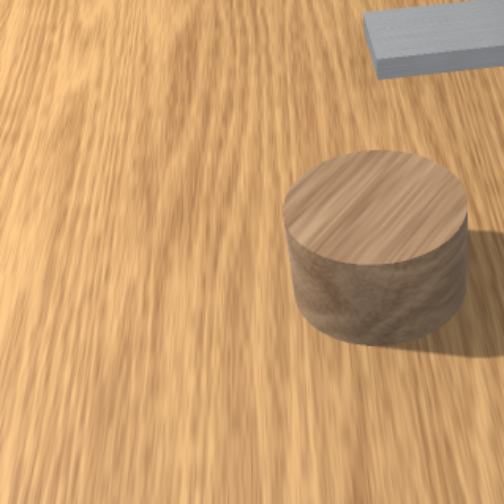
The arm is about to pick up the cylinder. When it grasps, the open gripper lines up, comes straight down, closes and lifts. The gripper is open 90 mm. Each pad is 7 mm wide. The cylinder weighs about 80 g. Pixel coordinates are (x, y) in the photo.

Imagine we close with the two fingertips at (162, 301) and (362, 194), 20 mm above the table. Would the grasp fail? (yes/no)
yes
